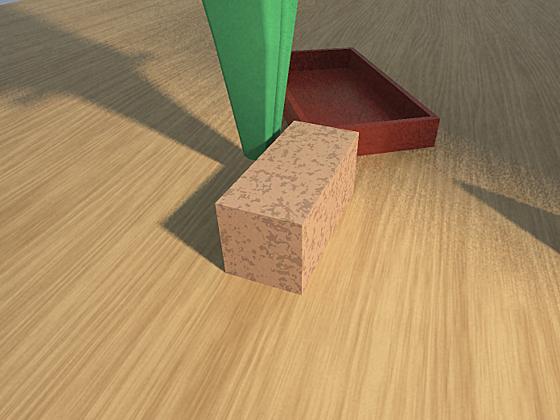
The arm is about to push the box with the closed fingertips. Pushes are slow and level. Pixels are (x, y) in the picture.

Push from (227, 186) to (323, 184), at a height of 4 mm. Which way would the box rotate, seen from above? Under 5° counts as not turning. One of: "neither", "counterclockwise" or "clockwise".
clockwise
